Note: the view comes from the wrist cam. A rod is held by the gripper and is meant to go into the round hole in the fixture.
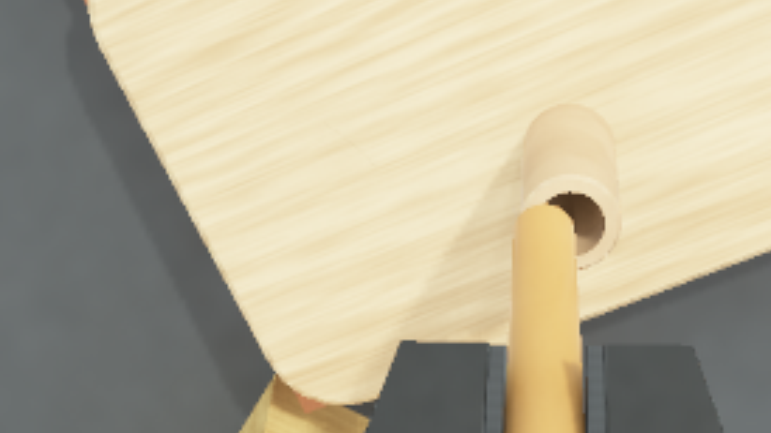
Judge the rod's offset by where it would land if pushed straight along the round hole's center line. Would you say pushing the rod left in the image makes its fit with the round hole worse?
Yes
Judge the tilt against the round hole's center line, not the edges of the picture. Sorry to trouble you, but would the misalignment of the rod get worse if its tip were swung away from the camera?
Yes
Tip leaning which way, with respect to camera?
Away from the camera.
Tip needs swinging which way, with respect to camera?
Toward the camera.
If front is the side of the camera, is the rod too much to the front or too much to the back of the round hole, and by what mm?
Too much to the back, 1 mm.
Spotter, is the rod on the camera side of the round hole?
No
